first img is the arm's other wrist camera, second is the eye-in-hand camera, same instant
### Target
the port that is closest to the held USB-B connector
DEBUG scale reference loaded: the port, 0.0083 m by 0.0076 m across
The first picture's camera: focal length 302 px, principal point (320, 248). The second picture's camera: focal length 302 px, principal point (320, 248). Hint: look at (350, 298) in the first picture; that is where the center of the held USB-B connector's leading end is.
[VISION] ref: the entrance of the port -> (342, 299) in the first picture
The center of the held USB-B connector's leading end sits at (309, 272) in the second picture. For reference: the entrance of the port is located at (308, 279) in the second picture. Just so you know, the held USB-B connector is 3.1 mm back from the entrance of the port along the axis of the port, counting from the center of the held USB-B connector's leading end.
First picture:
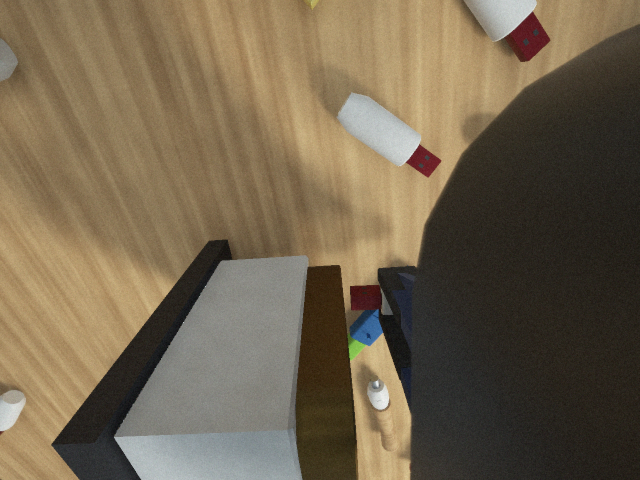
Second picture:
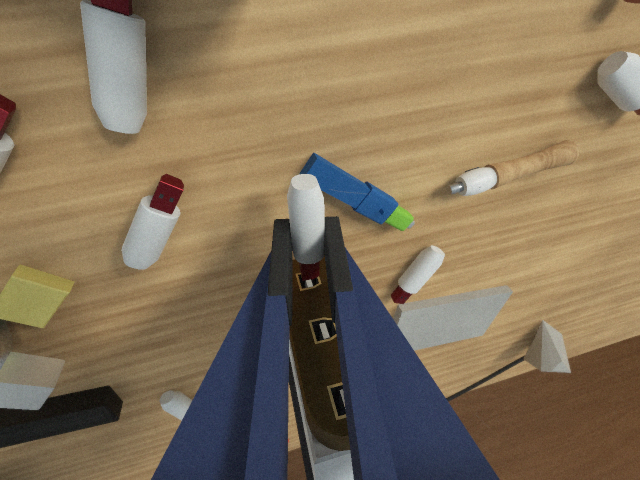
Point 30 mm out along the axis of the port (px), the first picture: (418, 295)
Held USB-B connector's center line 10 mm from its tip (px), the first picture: (375, 297)
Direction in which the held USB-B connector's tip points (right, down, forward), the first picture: [-0.99, 0.05, 0.09]
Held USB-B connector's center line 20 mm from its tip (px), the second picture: (307, 236)
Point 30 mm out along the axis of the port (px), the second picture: (305, 221)
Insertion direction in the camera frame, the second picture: [0.01, 0.76, 0.65]
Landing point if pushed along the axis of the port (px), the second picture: (309, 277)
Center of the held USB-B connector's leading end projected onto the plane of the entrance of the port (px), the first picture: (342, 299)
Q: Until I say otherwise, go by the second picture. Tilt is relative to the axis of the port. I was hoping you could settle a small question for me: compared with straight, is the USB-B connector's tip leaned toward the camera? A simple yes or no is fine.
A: No
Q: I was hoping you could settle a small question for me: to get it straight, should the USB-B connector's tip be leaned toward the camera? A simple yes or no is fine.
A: Yes
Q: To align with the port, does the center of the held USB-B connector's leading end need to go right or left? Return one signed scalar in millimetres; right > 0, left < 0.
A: -1
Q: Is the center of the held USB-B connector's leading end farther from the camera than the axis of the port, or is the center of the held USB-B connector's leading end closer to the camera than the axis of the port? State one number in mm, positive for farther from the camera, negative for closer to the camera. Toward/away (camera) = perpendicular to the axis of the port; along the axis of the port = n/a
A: 1
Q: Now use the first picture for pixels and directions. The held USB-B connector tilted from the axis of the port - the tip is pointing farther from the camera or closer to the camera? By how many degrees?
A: 2 degrees farther
